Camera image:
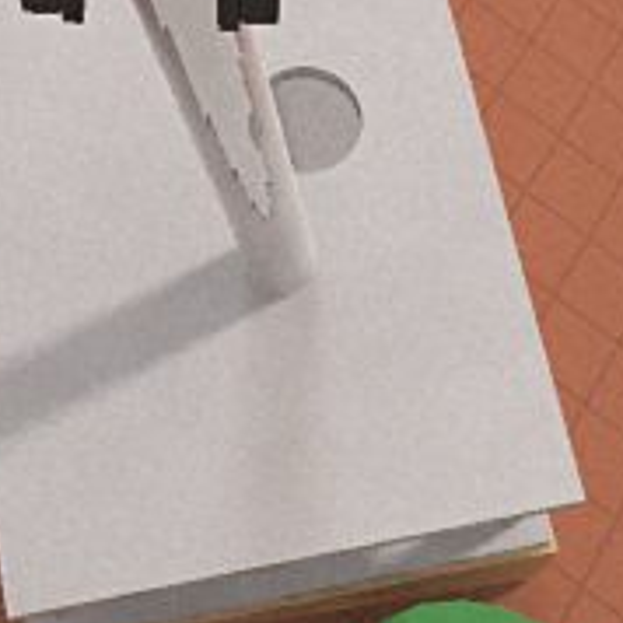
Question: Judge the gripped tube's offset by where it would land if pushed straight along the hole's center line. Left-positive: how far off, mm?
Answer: 1.9 mm
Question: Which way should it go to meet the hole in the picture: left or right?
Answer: Right
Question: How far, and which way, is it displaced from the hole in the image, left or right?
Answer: 1.9 mm left
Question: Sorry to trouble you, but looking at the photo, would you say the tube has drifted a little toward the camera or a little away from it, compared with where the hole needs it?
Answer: toward
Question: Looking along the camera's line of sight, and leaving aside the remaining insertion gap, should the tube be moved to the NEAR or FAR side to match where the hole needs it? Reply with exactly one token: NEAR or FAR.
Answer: FAR
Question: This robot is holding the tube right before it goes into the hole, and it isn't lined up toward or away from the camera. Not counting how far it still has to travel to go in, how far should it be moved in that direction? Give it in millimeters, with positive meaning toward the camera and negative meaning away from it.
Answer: -21.9 mm
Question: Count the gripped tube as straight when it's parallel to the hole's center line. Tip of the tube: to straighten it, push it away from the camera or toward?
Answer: Toward
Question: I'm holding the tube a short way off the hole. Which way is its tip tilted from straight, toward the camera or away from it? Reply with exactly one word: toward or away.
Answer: away
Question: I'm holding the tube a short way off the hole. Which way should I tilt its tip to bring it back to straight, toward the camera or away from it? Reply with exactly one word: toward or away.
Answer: toward
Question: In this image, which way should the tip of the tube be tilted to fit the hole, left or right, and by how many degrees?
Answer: Left, 5 degrees
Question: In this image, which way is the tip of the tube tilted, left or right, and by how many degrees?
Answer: Right, 5 degrees
